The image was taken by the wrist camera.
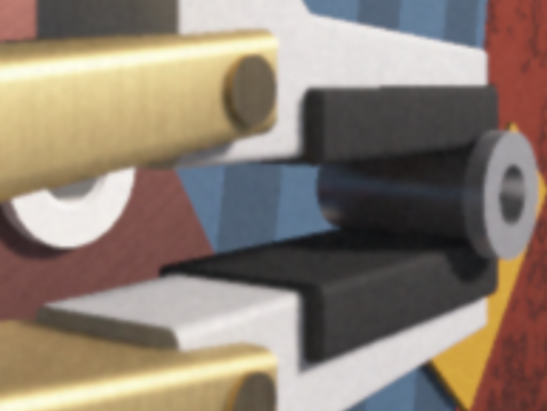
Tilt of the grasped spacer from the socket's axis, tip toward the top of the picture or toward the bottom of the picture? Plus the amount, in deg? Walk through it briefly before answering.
Tip at (341, 183)
10 mm back along its center line: (428, 189)
If it were straight, that would be at (426, 189)
The difference has a component of 0.3 px toward the top of the picture
At about 10.57 px/mm, that's 0.3 / 10.57 = 0.0 mm
Its tail end leans asin(0.0 / 10) = 0° that way
=> 0 deg
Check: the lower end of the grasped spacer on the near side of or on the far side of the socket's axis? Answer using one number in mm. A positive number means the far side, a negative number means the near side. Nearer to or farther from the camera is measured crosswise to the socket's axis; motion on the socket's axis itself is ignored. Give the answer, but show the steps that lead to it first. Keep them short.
Tip at (341, 183), socket at (75, 166)
Gap along the axis ≈ 37.3 mm
Pushed straight in, it lands at (89, 166)
Its miss has a component of 14.1 px to the far side
Scale that way ≈ 6.49 px/mm
Offset = 14.1 / 6.49 = 2.2 mm
=> 2.2
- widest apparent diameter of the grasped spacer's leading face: 86 px
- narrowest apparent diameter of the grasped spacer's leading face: 48 px
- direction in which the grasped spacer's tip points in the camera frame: [-0.84, 0.00, 0.55]
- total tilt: 1 deg
